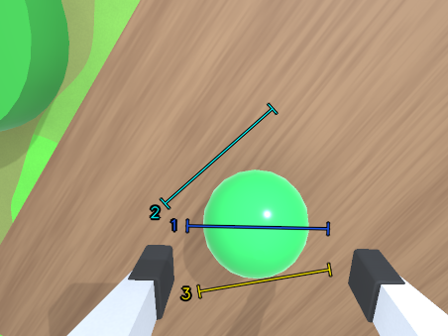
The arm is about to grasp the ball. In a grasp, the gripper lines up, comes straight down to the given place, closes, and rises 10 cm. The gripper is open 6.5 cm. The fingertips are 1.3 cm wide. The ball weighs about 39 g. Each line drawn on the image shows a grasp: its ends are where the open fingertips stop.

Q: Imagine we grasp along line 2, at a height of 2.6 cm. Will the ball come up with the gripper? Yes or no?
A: No
